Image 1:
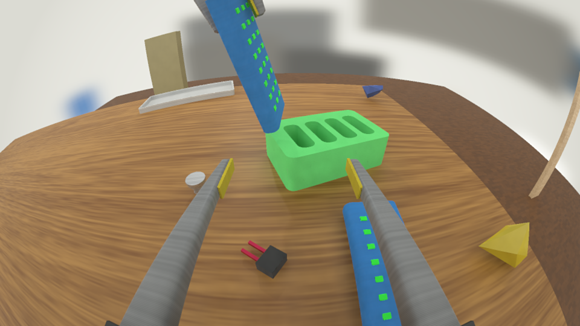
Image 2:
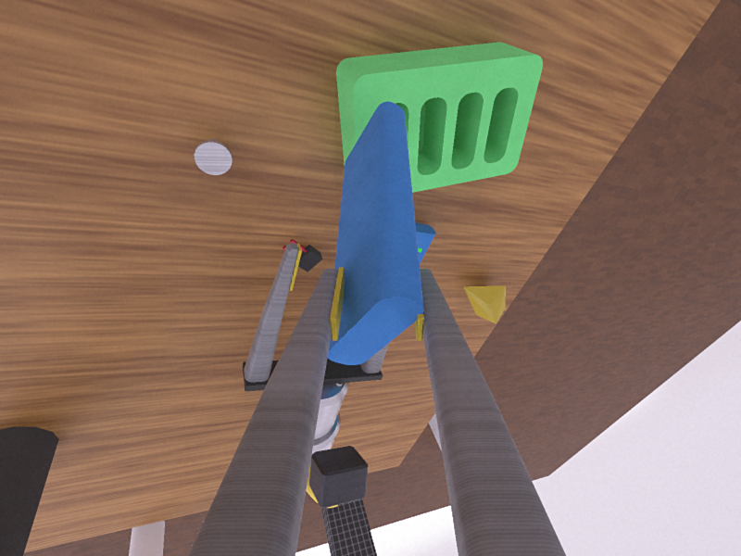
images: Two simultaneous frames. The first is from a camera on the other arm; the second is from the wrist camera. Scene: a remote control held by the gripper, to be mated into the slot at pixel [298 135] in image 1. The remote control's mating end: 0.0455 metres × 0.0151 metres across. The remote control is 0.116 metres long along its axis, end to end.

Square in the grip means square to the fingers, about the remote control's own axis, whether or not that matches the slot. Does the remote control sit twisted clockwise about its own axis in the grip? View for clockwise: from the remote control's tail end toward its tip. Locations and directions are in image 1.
yes
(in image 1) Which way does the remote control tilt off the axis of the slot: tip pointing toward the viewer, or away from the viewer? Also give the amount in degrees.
away, 13.9°
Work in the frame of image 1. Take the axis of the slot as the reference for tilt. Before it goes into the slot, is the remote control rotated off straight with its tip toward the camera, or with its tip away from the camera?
It's rotated with its tip away from the camera.
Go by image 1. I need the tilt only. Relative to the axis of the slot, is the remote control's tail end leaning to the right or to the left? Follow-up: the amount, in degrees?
left, 14.5°
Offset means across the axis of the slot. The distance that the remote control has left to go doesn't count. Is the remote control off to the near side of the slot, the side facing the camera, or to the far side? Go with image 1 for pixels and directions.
far
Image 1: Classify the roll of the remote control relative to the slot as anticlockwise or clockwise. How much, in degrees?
clockwise, 30.4°
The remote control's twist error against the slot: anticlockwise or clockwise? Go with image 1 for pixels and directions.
The twist error is clockwise.
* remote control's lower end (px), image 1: (274,116)
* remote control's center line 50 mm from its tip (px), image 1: (256,69)
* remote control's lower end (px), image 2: (373,141)
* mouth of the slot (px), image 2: (394,145)
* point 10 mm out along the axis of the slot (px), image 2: (400,152)
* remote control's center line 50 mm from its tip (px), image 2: (372,203)
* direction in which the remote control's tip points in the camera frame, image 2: [0.00, -0.77, 0.64]
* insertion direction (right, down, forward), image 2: [-0.32, -0.64, 0.70]
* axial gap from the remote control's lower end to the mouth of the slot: 18 mm
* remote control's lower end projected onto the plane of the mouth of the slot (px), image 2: (363,129)
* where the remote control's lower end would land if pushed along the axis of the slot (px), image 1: (275,133)
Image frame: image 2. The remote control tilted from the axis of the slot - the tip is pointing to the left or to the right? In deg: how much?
right, 18.3°
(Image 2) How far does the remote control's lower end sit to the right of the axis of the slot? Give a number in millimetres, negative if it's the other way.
-19
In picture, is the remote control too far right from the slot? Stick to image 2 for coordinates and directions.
No
